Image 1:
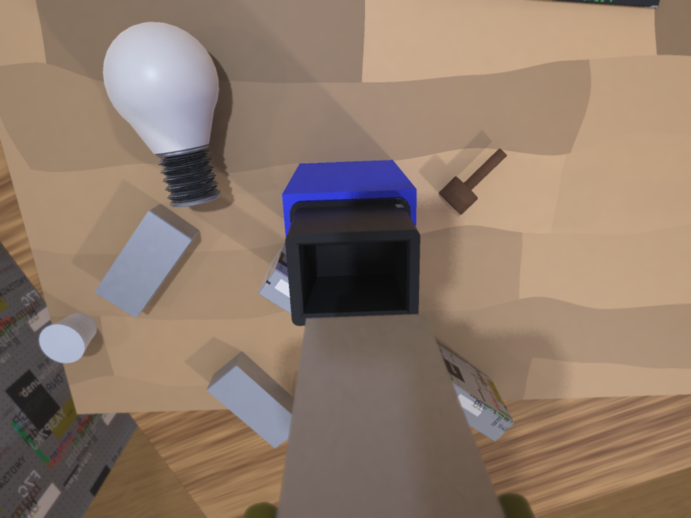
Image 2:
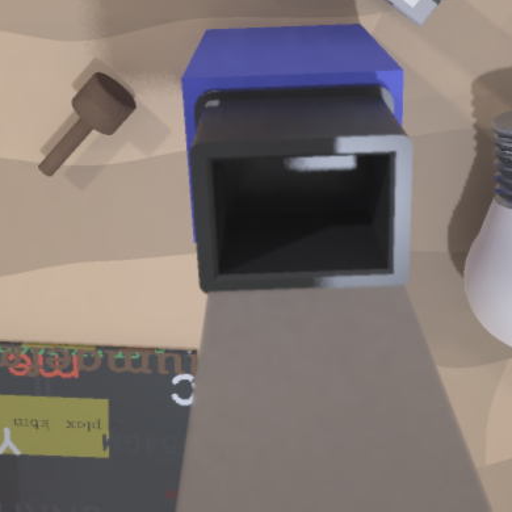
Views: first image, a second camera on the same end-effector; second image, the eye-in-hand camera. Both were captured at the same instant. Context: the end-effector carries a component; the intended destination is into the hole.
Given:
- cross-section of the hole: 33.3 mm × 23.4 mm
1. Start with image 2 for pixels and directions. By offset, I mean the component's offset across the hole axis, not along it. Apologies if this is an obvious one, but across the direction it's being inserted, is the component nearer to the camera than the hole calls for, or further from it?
further
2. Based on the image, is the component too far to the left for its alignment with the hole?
Yes
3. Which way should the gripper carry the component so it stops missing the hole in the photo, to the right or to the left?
It should carry it to the right.
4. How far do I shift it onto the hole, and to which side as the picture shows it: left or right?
1.6 mm to the right
